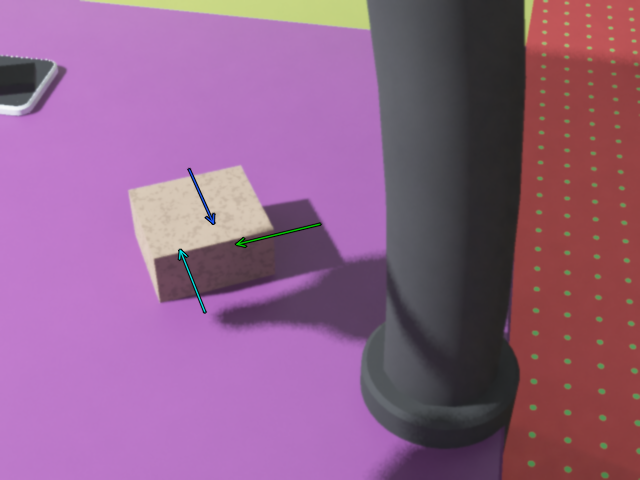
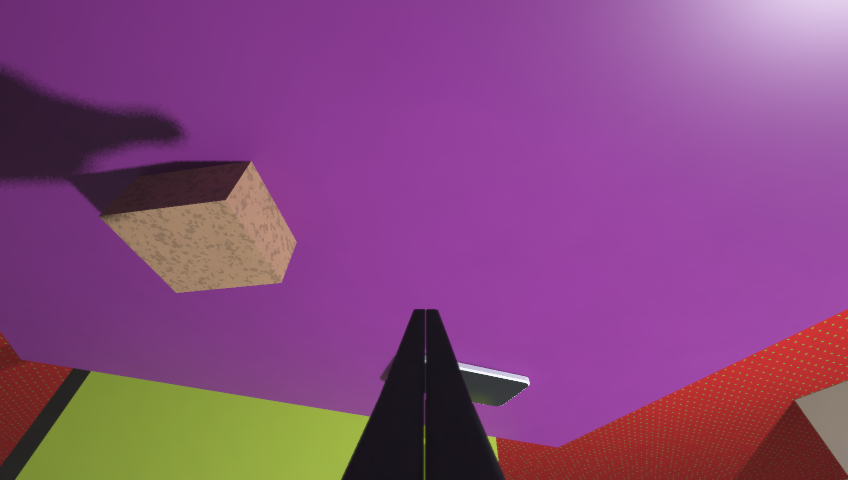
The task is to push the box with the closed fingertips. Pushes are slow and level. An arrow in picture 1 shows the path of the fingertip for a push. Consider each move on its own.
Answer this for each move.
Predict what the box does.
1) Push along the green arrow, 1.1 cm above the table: It slides, and turns clockwise by about 10° (seen from above).
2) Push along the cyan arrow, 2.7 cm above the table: It slides, and turns clockwise by about 15° (seen from above).
